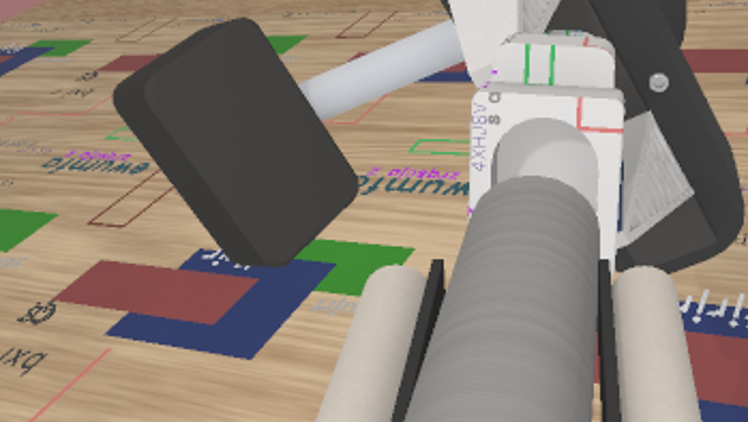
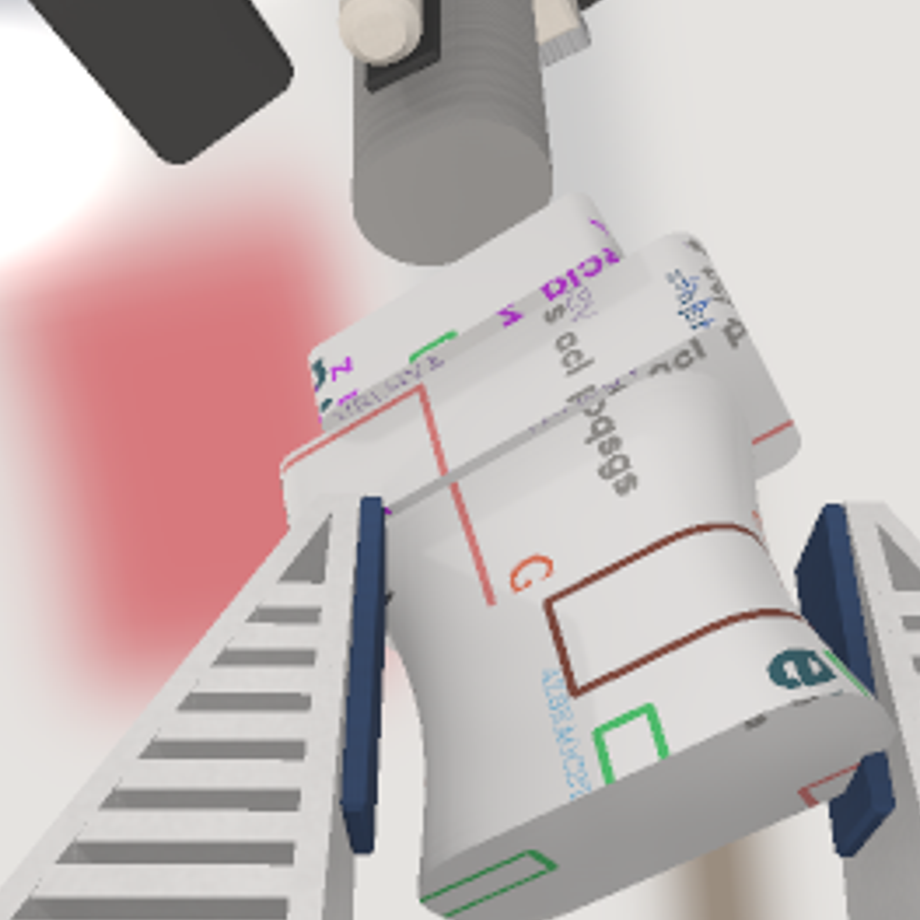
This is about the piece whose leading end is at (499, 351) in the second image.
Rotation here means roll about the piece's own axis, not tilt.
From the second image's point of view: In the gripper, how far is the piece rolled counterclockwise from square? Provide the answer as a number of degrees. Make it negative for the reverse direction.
30
